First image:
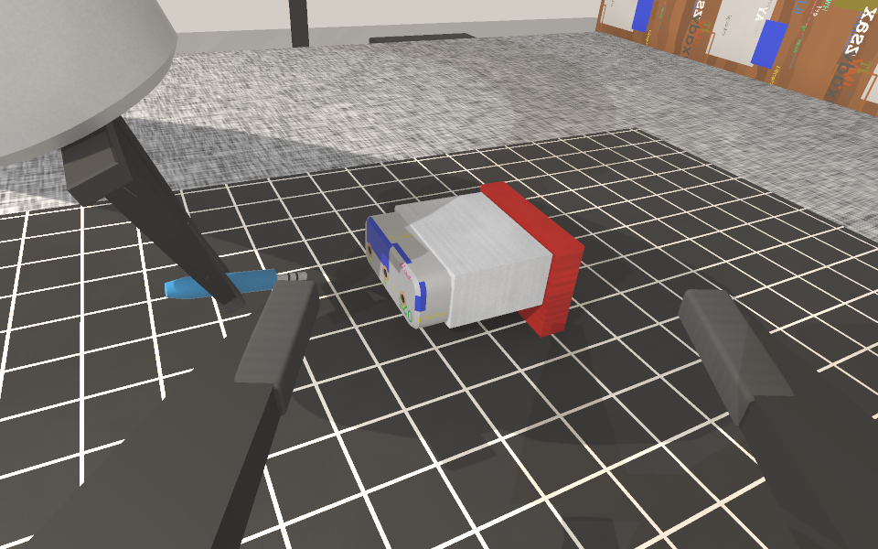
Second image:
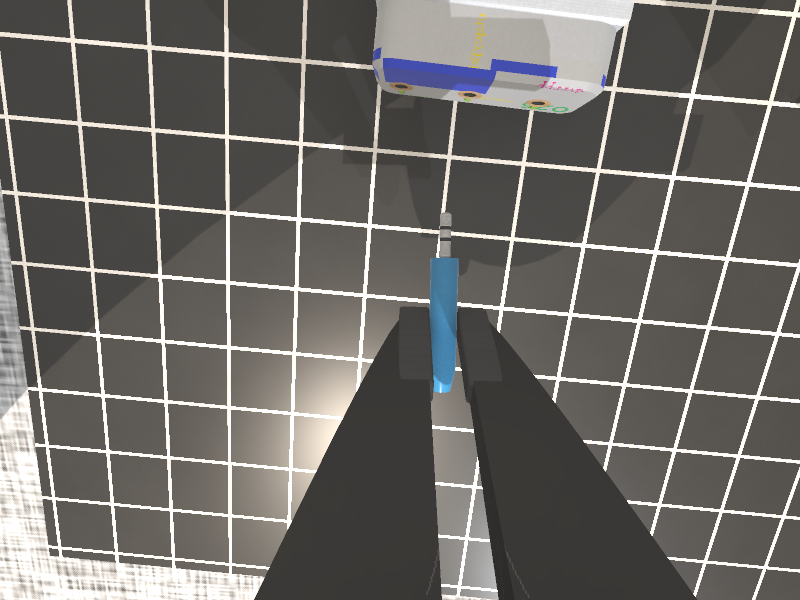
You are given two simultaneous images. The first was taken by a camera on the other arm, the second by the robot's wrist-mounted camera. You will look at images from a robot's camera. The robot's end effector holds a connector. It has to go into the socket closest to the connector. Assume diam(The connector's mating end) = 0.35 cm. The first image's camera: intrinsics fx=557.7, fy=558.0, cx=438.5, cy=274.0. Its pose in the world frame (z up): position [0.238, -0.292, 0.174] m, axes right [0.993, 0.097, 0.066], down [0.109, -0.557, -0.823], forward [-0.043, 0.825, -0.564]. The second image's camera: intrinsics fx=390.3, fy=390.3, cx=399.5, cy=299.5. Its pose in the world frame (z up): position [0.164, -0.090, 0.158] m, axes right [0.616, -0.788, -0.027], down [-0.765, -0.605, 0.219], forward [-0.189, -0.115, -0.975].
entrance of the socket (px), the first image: x=385, y=273
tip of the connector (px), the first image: x=306, y=275
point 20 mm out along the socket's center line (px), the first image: x=343, y=281
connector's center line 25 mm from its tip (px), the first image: x=247, y=281
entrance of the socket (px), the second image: x=469, y=94
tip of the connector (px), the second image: x=445, y=213
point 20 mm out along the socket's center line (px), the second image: x=459, y=163
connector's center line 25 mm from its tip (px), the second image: x=443, y=293
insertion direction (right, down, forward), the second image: [0.12, -0.97, -0.22]
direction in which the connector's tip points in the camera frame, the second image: [0.02, -1.00, -0.04]
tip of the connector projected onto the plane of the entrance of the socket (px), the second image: x=463, y=88
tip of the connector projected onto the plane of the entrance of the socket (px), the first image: x=383, y=260
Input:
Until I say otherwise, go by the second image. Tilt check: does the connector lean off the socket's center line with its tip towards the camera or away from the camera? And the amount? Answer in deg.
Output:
10 deg away
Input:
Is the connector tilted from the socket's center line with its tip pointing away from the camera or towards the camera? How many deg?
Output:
10 deg away
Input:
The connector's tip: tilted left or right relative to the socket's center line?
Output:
left
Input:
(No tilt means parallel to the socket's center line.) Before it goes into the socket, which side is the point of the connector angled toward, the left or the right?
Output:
It's angled toward the left.
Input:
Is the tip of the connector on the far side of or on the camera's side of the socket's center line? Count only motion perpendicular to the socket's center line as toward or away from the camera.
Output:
camera's side
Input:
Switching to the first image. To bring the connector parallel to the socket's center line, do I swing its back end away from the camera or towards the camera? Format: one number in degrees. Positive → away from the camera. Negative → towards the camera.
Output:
11
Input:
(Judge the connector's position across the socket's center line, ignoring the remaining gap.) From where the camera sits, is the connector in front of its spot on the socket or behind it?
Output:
in front
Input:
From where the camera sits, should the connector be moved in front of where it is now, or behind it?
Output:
behind
